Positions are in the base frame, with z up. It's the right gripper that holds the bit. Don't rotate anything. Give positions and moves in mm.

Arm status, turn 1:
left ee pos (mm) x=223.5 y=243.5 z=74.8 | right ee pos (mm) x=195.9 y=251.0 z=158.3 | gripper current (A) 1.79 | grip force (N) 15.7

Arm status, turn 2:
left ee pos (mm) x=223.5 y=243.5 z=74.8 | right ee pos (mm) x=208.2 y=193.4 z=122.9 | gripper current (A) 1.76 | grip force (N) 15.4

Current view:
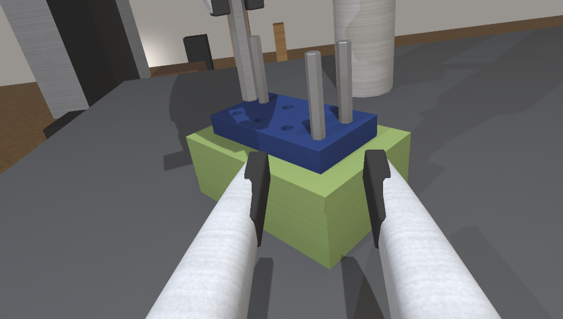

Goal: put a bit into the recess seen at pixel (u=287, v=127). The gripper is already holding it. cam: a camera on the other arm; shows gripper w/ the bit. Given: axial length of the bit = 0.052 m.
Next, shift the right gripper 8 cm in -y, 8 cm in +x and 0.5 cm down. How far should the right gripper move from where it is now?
x=80.0 y=-80.0 z=-5.0
